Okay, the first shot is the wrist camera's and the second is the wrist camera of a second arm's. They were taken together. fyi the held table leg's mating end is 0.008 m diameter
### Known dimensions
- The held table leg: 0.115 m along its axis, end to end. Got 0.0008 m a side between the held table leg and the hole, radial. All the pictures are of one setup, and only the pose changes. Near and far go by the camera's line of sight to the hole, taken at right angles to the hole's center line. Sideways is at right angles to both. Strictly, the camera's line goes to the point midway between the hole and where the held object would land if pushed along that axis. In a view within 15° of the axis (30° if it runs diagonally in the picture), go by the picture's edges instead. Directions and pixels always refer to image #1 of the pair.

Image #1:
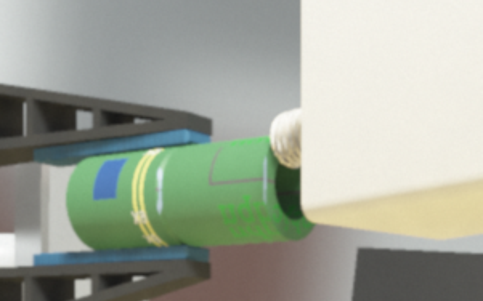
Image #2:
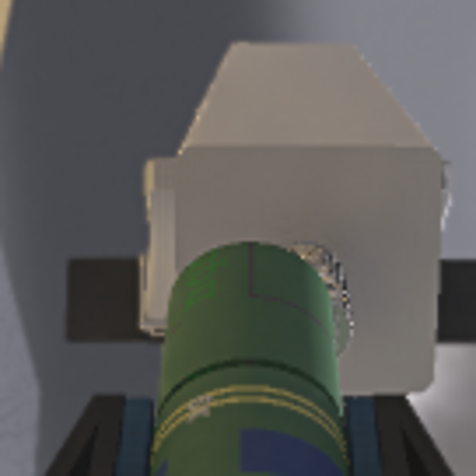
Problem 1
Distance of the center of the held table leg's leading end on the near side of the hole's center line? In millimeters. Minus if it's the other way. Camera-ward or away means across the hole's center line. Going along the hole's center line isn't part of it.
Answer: 1.9
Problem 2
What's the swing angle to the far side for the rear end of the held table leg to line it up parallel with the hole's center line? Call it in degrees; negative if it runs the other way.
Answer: 12
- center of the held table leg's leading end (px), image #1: (289, 140)
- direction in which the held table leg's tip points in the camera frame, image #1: [-0.72, 0.00, 0.70]

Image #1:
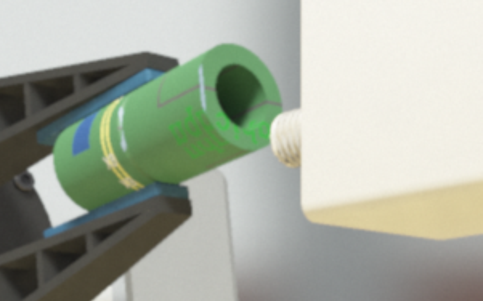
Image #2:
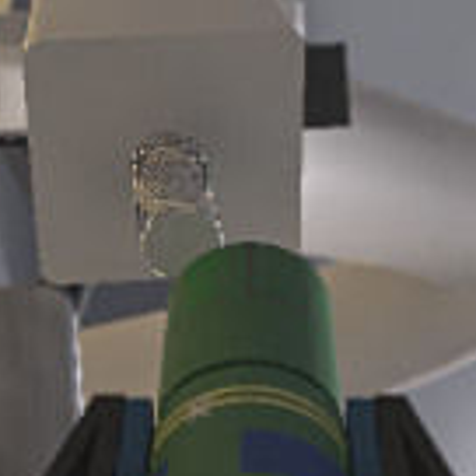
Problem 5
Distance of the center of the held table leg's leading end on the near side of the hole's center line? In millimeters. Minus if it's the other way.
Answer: -2.2
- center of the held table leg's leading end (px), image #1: (289, 140)
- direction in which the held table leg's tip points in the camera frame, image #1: [-0.72, 0.00, 0.70]

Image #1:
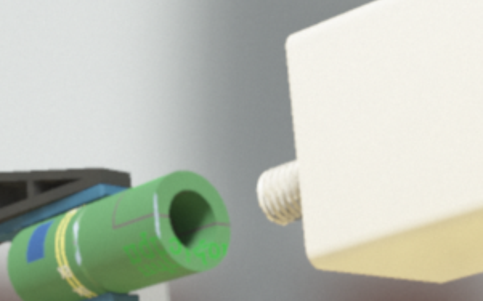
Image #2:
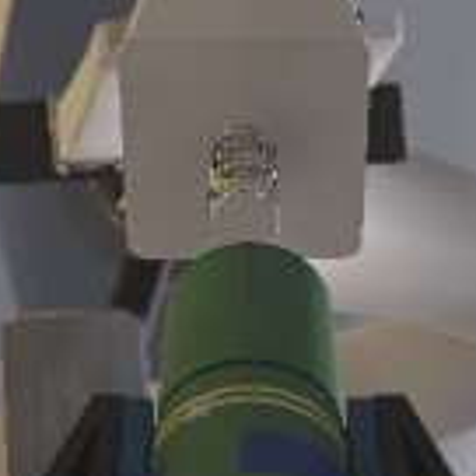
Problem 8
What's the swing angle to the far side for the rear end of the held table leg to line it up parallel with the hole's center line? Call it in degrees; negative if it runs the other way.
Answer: 0
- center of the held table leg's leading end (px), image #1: (276, 197)
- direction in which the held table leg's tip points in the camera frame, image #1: [-0.75, 0.13, 0.65]

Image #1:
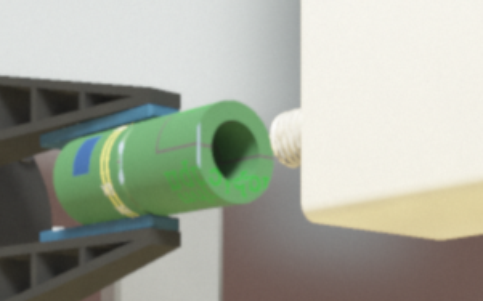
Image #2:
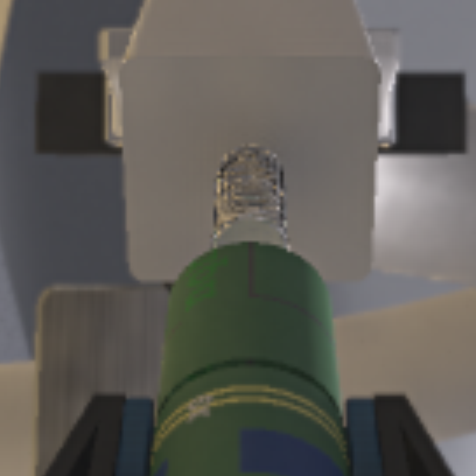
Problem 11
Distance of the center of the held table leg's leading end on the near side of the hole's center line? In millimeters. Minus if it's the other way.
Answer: 0.0
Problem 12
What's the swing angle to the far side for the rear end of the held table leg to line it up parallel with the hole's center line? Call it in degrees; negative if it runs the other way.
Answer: 0
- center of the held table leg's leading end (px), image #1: (289, 140)
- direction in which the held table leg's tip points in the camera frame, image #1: [-0.72, 0.00, 0.70]
